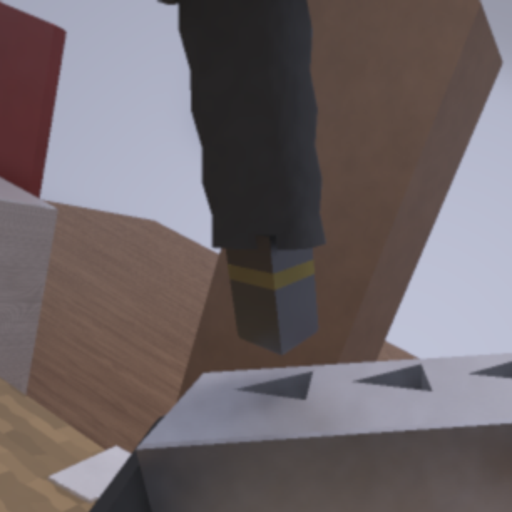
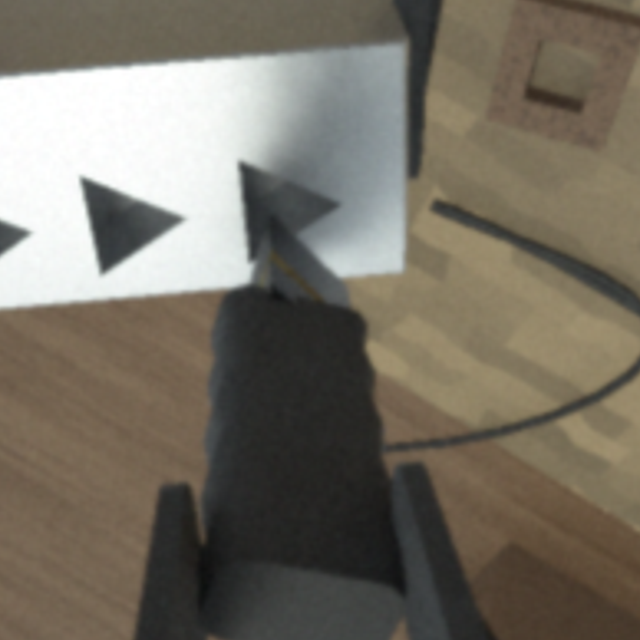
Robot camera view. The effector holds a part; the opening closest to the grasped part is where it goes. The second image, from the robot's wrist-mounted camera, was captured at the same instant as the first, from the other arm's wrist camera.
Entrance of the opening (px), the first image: [284, 386]
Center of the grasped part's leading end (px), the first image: [280, 341]
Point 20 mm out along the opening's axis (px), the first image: [273, 306]
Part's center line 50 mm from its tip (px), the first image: [256, 119]
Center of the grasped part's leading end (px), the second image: [285, 268]
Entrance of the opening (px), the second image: [276, 210]
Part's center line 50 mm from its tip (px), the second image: [293, 429]
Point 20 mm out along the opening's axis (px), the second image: [281, 264]
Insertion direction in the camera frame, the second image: [-0.06, -0.65, 0.76]
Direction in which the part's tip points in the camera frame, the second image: [-0.02, -0.62, 0.78]
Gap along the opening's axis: 9.8 mm
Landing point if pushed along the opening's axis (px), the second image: [283, 242]
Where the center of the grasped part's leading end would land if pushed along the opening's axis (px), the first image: [284, 377]
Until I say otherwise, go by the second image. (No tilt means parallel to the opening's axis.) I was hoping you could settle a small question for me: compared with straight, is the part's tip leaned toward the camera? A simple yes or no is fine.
No
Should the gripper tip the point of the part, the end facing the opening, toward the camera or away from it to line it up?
Toward the camera
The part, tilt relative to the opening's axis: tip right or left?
Right
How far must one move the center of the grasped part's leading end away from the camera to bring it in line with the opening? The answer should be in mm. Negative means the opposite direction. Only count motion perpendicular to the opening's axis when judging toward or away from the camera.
-6.9
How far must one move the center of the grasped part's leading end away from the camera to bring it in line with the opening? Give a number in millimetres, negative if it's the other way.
-6.9
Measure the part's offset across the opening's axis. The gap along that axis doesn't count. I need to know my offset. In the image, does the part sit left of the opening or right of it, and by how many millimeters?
Right of it, 0.7 mm
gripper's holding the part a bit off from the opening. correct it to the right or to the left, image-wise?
to the left
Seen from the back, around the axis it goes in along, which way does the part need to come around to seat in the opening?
Counterclockwise
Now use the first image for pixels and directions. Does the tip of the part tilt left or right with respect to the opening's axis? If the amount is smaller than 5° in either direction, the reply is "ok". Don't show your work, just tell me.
ok
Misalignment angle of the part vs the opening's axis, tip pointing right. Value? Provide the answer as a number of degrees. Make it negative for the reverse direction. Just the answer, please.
-1
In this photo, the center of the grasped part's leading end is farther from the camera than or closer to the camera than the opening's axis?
Farther
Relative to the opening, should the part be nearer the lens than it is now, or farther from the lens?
Nearer
